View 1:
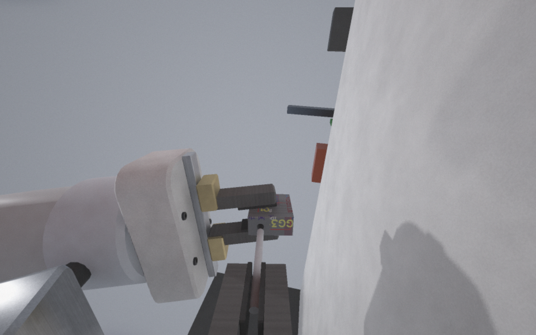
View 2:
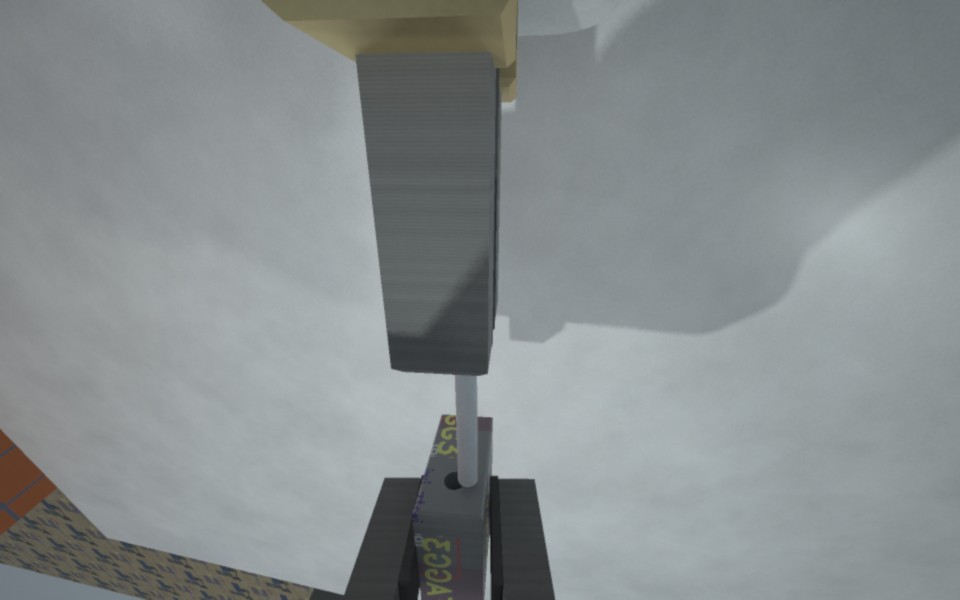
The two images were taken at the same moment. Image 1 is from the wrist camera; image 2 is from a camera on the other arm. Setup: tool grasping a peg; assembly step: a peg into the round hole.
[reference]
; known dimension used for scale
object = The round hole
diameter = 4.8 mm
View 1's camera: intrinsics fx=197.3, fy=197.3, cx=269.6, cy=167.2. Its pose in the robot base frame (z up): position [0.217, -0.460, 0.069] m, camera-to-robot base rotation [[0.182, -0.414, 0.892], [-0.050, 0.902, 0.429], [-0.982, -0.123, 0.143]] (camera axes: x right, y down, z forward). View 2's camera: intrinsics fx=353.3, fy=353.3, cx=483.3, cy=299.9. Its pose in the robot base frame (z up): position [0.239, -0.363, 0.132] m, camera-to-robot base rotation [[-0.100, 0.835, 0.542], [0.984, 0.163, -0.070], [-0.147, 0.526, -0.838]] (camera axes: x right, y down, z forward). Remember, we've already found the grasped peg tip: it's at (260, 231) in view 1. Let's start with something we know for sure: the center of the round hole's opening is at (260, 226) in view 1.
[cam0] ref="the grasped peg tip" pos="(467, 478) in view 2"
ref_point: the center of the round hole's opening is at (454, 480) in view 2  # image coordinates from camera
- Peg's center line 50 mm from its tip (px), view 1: (254, 305)
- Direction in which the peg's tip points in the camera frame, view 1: [0.00, -0.32, 0.95]
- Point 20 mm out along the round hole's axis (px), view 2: (451, 407)
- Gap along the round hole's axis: 0.0008 m
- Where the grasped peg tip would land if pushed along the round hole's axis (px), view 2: (468, 481)
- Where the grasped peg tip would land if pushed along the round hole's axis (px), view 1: (260, 230)

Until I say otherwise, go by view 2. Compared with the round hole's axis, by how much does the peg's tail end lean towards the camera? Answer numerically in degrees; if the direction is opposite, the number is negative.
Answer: 0.0

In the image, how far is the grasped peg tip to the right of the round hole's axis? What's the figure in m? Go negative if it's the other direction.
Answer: 0.0029

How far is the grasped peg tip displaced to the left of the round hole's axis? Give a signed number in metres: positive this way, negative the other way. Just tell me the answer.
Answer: -0.0029

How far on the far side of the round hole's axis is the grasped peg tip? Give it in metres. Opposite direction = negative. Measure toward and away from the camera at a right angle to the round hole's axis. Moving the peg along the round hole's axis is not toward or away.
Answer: -0.0004

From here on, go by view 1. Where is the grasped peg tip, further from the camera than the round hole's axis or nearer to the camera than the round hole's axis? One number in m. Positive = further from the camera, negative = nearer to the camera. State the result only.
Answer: 0.0029
